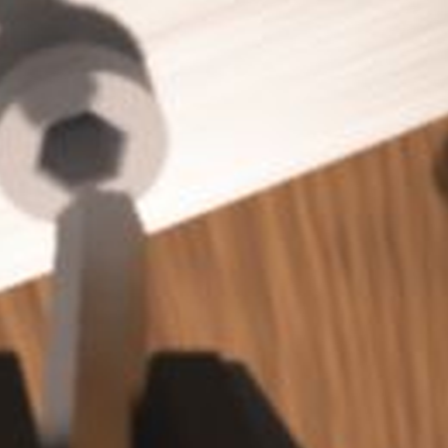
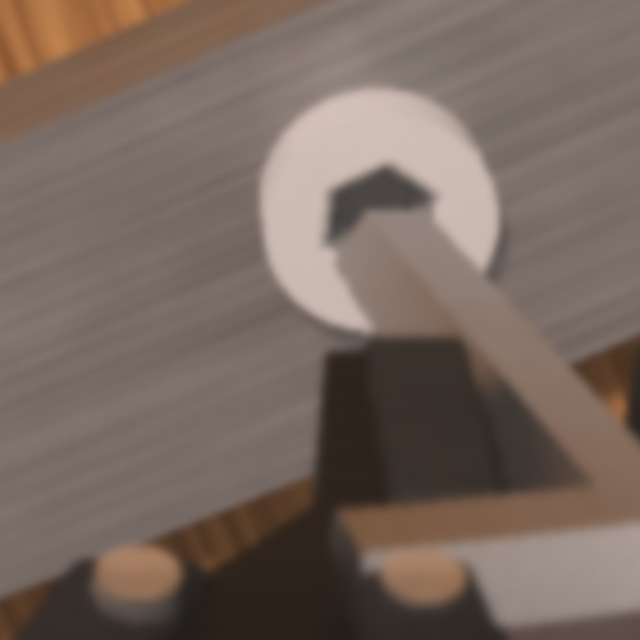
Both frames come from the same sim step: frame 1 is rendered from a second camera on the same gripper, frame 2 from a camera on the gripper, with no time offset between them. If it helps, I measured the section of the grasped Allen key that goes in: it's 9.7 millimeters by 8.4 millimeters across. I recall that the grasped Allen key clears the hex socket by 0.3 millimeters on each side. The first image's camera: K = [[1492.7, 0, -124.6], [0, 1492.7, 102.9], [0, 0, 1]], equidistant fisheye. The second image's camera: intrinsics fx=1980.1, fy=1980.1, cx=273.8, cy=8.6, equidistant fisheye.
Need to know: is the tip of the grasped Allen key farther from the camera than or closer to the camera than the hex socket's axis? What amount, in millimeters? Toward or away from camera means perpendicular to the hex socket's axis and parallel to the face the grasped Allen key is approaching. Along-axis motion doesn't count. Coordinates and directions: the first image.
1.8 mm farther
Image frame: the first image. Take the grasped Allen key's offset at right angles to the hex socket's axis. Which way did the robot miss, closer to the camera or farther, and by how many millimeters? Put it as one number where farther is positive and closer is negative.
+1.8 mm
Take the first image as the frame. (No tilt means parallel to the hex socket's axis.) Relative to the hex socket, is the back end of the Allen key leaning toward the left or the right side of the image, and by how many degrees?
Toward the left side, 11 degrees
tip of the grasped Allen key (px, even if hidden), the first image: (101, 218)
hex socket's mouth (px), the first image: (81, 151)
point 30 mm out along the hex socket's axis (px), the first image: (131, 319)
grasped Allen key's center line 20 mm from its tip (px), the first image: (97, 343)
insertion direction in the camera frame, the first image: [-0.04, -0.50, 0.87]
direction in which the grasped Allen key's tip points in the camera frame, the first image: [0.14, -0.53, 0.84]
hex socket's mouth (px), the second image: (381, 225)
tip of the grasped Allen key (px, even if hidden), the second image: (389, 256)
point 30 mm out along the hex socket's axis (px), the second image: (426, 387)
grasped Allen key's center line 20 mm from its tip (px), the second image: (470, 355)
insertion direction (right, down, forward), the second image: [-0.06, -0.29, 0.96]
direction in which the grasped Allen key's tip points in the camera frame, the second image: [-0.24, -0.24, 0.94]
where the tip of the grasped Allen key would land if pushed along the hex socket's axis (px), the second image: (375, 206)
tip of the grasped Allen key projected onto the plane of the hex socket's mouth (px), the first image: (84, 165)
